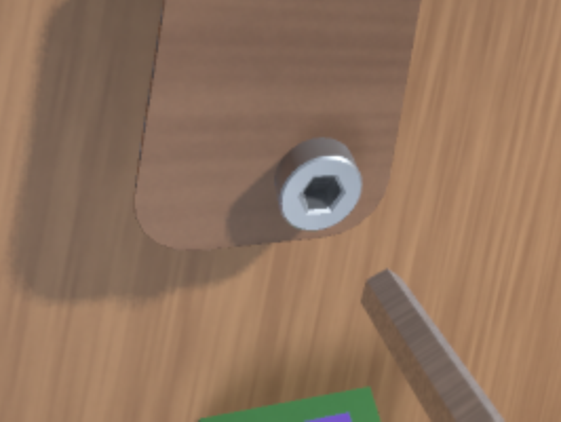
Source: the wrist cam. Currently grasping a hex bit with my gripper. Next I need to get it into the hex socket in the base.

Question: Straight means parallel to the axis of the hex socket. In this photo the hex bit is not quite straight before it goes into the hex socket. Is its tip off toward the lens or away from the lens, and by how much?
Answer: Away from the lens, 3°
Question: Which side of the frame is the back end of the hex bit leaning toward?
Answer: Right
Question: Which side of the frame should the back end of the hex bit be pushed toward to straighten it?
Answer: Left
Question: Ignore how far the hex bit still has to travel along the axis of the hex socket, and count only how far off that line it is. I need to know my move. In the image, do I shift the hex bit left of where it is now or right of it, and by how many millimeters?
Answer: Left of it, 2.9 mm
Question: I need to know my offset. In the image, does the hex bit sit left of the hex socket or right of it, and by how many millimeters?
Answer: Right of it, 2.9 mm
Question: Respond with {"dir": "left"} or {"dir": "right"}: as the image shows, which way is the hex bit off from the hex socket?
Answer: {"dir": "right"}
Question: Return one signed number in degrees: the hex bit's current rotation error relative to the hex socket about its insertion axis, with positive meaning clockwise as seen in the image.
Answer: -22
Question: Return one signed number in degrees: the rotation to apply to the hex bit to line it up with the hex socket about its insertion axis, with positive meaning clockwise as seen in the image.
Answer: 22
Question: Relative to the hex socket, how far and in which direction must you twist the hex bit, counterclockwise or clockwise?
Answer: Twist it 22° clockwise.
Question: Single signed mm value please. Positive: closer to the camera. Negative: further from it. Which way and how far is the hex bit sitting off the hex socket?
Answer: 1.3
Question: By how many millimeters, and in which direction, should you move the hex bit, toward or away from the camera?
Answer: 1.3 mm away from the camera
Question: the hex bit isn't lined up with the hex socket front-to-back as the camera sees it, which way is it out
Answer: forward, toward the camera
